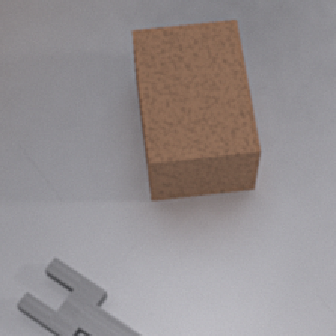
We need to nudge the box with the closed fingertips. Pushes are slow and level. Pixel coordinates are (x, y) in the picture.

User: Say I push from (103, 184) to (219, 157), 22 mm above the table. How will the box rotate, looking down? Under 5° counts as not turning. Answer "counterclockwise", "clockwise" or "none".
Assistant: counterclockwise

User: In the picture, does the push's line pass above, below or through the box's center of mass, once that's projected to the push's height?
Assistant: Below it
